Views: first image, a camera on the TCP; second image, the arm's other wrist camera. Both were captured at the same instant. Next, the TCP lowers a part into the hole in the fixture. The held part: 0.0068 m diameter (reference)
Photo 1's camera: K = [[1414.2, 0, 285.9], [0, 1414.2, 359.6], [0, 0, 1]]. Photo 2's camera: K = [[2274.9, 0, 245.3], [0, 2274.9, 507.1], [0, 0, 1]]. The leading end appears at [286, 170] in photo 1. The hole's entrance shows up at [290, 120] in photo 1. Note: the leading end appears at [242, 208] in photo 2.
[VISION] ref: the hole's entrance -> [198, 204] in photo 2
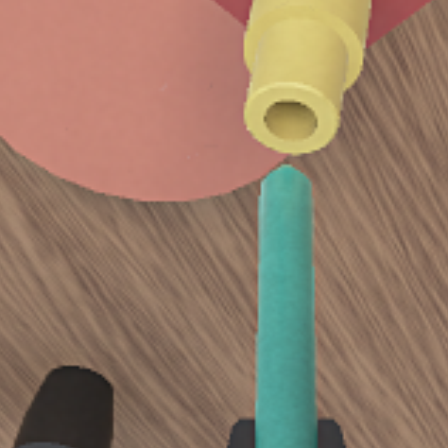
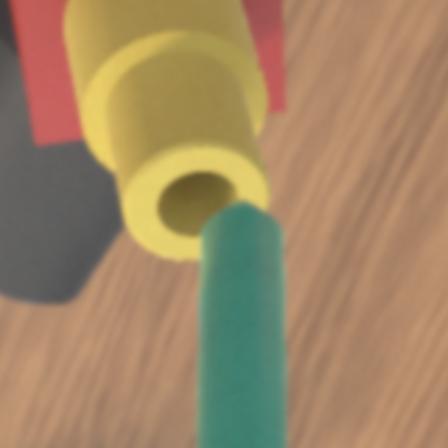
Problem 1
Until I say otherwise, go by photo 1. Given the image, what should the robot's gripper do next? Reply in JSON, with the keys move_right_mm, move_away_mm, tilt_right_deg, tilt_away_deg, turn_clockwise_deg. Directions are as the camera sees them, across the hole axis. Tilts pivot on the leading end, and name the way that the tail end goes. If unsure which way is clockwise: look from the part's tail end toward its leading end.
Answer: {"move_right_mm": -0.6, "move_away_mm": -4.2, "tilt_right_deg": -6, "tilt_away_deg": 7, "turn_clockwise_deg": 0}
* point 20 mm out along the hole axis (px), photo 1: [270, 230]
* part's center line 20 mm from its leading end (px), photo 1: [286, 271]
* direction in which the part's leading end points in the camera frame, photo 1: [0.00, -0.71, 0.70]
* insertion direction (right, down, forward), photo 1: [0.13, -0.78, 0.61]
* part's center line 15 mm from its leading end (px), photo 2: [242, 328]
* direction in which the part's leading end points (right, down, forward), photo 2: [0.00, -0.71, 0.70]
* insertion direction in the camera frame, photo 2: [-0.17, -0.71, 0.68]
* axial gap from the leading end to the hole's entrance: 4.9 mm
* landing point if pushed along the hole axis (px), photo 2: [232, 172]
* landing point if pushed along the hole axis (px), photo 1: [290, 144]
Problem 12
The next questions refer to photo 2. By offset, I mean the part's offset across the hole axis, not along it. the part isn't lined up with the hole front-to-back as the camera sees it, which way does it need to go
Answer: back, away from the camera
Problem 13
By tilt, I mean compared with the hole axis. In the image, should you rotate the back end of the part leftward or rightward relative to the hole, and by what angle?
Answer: Rightward, 9°
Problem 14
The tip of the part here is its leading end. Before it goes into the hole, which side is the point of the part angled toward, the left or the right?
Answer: It's angled toward the right.
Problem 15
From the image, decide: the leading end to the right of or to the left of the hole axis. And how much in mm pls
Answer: 3.5 mm right
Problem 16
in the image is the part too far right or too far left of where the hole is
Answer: too far right
